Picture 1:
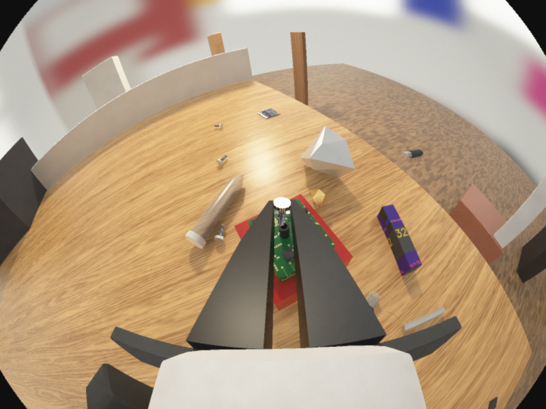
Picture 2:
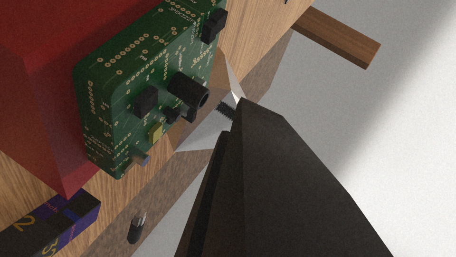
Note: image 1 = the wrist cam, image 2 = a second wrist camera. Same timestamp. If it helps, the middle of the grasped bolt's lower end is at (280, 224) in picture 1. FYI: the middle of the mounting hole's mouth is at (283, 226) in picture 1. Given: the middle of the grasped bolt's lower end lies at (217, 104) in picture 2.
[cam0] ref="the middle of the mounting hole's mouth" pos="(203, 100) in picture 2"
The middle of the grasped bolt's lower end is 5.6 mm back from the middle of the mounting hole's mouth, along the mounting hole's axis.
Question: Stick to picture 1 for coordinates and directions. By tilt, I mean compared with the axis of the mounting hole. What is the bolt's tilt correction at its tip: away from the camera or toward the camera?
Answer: The tip needs 11° away from the camera.

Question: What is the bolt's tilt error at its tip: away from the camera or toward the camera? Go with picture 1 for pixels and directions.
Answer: The tip is off by 11° toward the camera.
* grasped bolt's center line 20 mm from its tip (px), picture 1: (282, 203)
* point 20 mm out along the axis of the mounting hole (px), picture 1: (282, 210)
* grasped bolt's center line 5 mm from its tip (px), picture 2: (229, 112)
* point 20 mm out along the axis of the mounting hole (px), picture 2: (251, 130)
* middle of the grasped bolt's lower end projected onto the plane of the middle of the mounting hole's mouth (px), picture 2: (204, 96)
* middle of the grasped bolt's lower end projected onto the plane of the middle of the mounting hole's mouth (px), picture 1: (281, 227)
